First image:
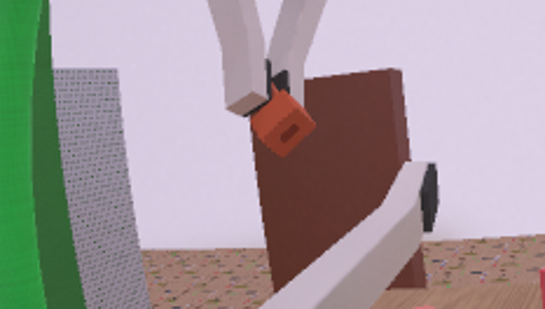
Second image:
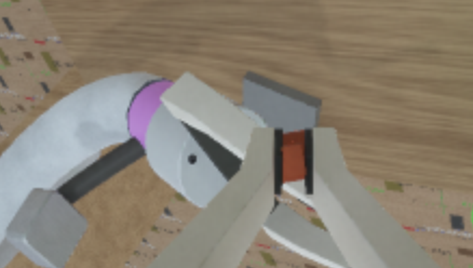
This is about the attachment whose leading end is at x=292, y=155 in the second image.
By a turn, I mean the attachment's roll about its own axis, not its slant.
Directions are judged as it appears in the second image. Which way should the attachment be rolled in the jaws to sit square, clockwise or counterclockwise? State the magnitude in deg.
Clockwise, 10°

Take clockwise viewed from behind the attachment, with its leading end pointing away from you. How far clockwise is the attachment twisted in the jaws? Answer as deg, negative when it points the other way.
-10

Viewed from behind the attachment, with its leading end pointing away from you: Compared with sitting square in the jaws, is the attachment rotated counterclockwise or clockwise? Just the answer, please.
Counterclockwise
